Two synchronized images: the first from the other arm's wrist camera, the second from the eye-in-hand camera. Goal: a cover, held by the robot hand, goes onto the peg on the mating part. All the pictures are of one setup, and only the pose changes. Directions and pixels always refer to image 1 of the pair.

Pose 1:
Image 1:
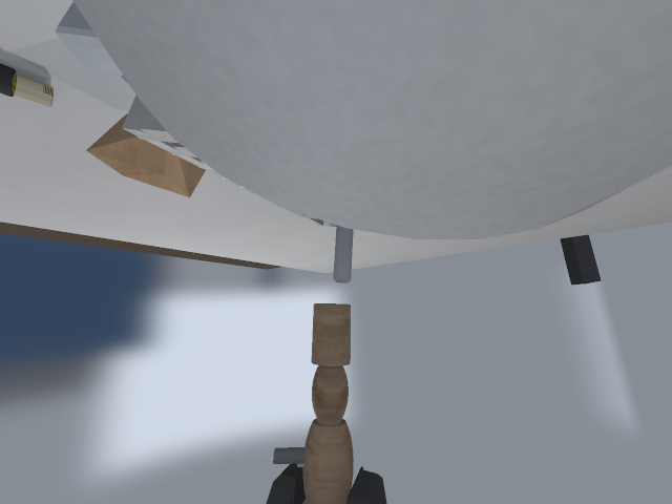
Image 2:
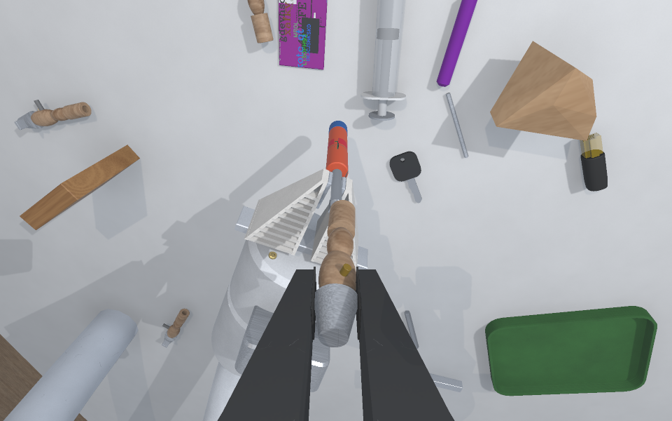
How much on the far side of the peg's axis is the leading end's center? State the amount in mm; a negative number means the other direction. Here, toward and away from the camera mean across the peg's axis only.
2.5

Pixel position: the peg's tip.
(341, 282)

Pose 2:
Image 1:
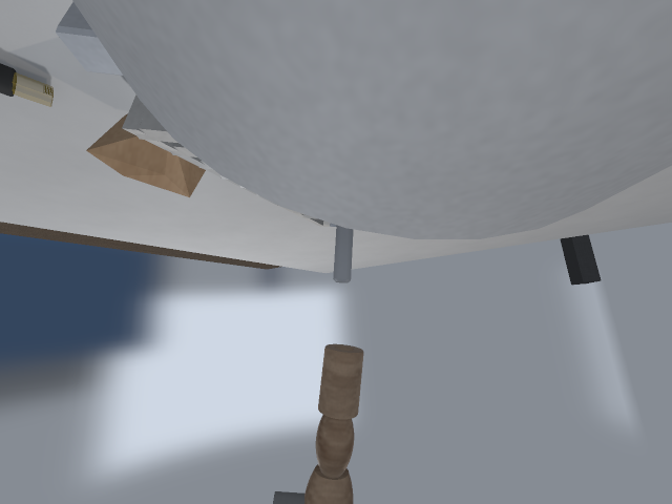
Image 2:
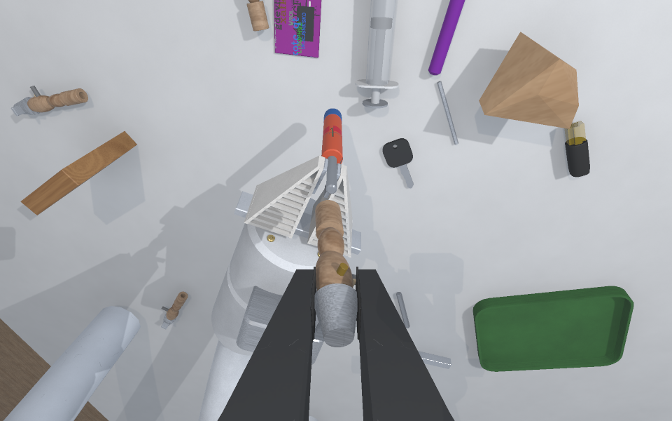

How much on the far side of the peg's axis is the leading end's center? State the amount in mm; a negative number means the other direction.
1.1

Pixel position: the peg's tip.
(341, 282)
